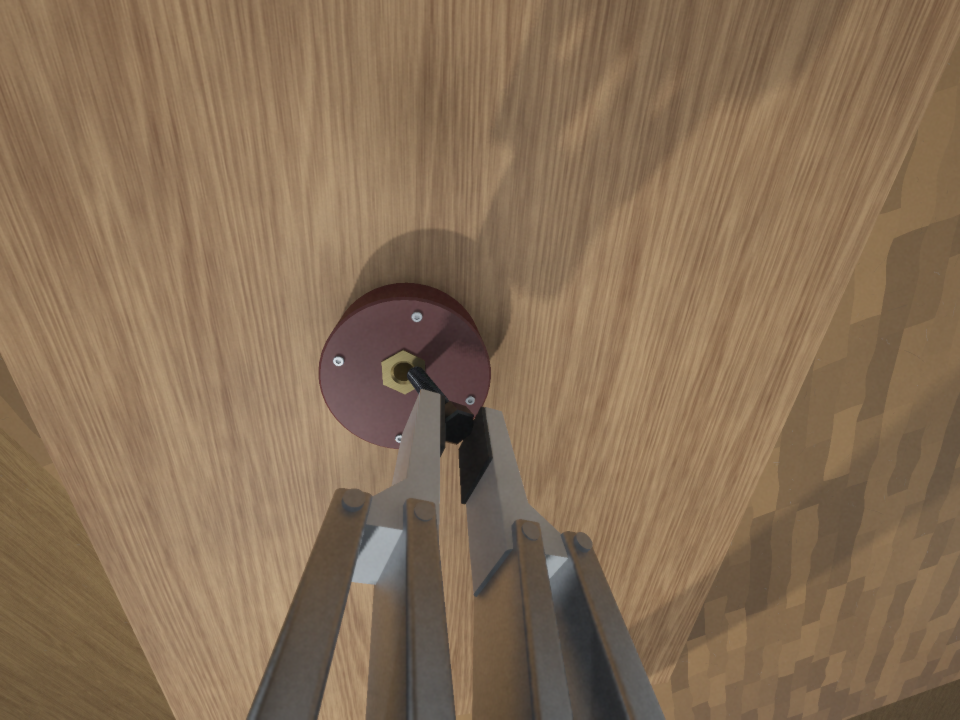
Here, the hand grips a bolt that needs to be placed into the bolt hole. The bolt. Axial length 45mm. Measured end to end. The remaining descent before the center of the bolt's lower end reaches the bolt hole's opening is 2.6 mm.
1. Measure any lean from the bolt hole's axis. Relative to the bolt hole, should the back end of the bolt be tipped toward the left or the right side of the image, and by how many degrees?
Toward the left side, 19 degrees

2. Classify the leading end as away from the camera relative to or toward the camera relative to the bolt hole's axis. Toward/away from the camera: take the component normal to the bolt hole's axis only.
toward

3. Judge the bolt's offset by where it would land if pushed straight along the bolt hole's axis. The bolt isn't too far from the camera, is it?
No, it isn't.

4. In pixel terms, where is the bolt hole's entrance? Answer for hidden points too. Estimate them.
(404, 372)

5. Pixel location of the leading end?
(415, 374)

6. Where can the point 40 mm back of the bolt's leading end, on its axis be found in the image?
(451, 420)

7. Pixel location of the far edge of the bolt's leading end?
(415, 382)

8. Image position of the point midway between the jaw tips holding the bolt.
(451, 423)

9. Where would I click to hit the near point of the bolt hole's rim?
(404, 363)

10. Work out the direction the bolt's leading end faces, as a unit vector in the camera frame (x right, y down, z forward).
[-0.46, -0.38, 0.80]

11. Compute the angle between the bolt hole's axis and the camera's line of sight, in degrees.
25°

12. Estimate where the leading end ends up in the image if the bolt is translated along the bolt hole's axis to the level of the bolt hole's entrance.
(415, 371)
